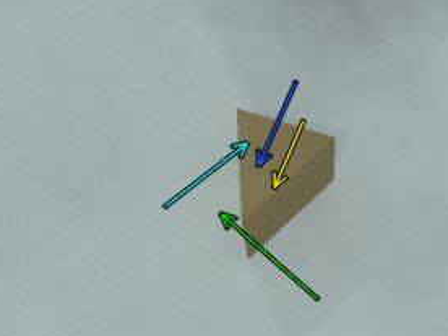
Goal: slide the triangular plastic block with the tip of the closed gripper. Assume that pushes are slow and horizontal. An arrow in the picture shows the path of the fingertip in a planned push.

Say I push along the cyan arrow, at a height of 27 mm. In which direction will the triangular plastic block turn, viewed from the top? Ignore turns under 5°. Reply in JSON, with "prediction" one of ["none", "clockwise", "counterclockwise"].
{"prediction": "clockwise"}
